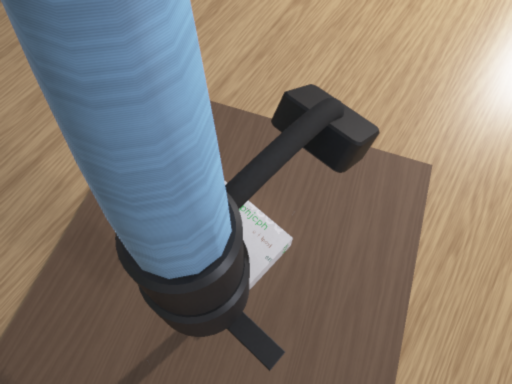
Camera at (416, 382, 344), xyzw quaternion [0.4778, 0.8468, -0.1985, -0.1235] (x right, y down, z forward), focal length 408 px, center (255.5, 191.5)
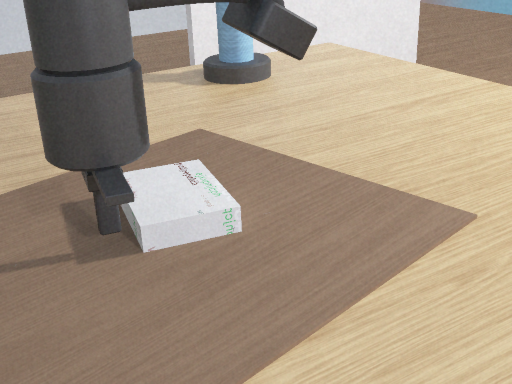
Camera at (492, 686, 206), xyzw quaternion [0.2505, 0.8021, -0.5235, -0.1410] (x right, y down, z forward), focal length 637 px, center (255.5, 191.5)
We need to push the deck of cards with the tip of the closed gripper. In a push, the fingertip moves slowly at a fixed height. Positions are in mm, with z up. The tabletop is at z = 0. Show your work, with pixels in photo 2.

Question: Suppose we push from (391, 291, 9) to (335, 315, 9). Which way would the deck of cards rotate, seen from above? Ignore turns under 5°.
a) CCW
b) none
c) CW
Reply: Center of mass: (174, 201)
Path: (70, 228) to (160, 218)
Looking along the push, its line passes 24 mm right of the center of mass.
Pushing on the right turns it counterclockwise.
Answer: a
